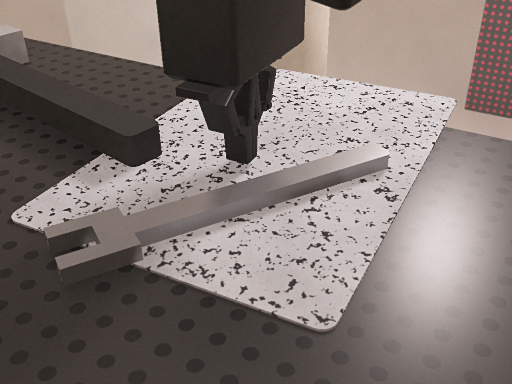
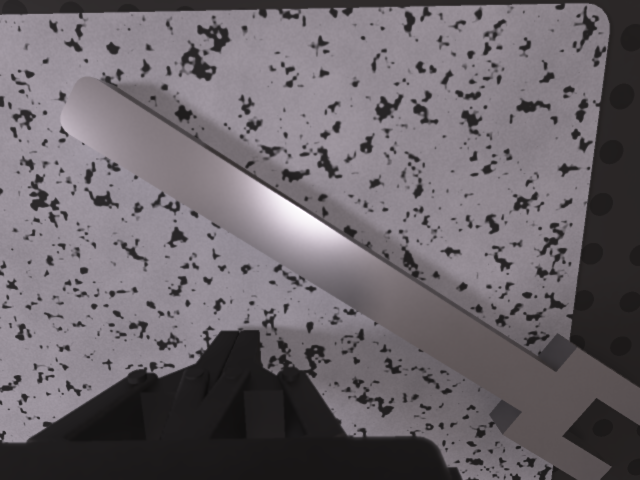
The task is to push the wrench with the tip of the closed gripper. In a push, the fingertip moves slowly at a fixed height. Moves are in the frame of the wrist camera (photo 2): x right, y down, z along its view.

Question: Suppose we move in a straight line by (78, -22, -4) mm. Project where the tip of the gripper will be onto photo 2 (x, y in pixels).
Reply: (468, 292)

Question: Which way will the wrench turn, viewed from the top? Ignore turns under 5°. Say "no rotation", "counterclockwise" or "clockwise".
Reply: no rotation
